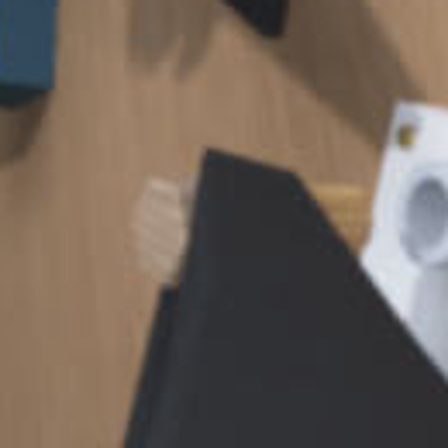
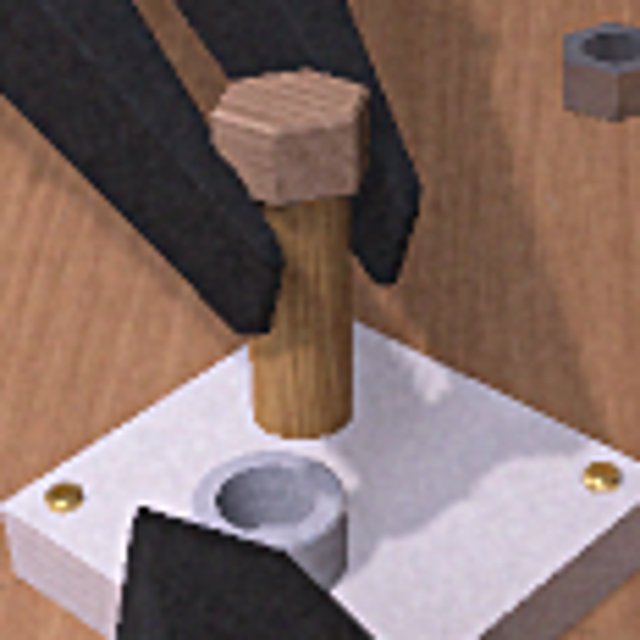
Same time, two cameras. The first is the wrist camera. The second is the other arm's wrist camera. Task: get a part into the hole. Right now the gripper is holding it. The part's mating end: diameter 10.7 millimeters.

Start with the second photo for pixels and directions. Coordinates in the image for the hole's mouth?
[267, 498]
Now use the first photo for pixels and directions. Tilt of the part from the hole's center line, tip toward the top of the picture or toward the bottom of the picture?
Up
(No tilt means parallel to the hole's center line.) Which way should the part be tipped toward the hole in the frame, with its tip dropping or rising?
dropping
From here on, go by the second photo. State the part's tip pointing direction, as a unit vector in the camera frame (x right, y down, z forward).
[0.03, 0.79, 0.61]
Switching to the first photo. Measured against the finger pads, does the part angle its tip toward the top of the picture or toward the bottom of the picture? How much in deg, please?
Up, 4.5 deg
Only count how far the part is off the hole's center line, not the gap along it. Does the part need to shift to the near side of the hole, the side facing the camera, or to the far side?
near
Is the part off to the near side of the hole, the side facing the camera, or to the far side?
far
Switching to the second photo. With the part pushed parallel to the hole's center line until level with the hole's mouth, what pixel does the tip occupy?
[309, 498]
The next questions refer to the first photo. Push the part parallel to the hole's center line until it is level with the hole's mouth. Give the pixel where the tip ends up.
[410, 224]
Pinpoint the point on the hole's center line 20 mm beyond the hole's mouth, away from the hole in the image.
[323, 203]
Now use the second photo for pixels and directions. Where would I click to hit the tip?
[303, 413]
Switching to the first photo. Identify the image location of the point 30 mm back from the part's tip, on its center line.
[181, 230]
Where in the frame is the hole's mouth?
[428, 212]
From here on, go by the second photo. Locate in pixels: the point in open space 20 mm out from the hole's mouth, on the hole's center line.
[253, 347]
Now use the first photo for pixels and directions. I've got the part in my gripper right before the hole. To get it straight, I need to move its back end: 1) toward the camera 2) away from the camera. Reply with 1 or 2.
2
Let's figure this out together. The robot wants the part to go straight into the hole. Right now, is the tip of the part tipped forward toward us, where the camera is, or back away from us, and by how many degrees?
Back away from us, 2.5 degrees.
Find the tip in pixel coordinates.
[351, 219]
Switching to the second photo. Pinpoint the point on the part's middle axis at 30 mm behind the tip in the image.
[292, 137]
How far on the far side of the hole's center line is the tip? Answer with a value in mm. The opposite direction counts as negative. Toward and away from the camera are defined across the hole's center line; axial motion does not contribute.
-1
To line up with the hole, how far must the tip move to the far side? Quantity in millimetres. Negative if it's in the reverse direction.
1
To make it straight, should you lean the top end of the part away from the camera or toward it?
toward
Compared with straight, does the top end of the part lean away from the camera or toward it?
away
